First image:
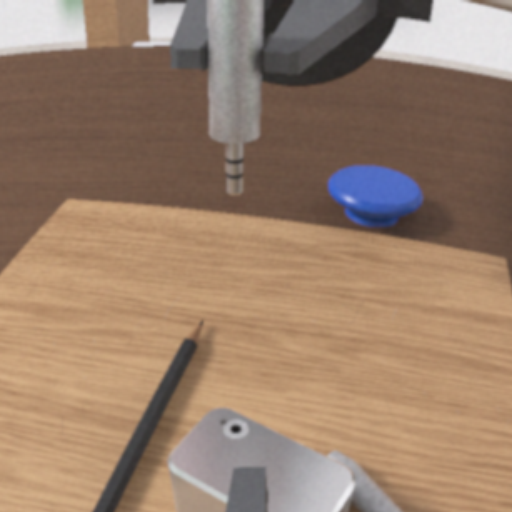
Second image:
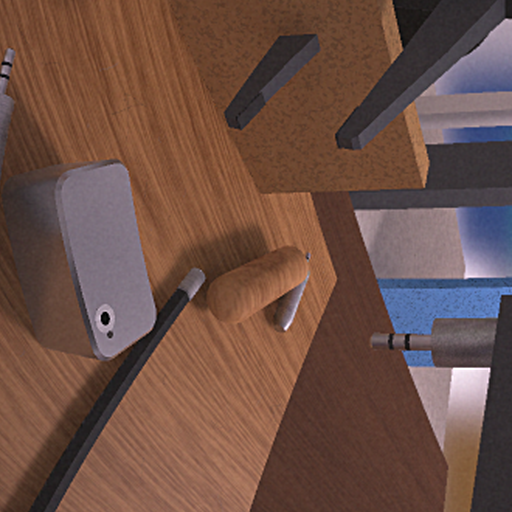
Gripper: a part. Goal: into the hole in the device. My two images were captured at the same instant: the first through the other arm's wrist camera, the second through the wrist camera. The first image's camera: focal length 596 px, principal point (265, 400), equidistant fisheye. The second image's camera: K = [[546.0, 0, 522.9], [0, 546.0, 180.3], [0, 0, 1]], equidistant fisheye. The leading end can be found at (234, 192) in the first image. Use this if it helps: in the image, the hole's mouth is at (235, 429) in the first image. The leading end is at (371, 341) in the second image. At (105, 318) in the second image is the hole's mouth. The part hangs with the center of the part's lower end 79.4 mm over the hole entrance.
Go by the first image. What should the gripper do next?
It's lined up and straight, so push it straight in.
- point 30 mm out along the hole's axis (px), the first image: (235, 357)
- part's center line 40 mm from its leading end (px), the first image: (235, 11)
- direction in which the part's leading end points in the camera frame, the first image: [-0.03, 0.68, 0.74]
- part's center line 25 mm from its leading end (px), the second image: (489, 342)
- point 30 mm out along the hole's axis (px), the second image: (185, 328)
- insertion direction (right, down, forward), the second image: [-1.00, 0.04, 0.05]
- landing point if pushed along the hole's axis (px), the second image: (104, 318)
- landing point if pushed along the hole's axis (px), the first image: (235, 428)

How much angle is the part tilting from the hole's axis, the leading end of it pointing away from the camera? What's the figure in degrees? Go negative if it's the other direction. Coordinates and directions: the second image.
0
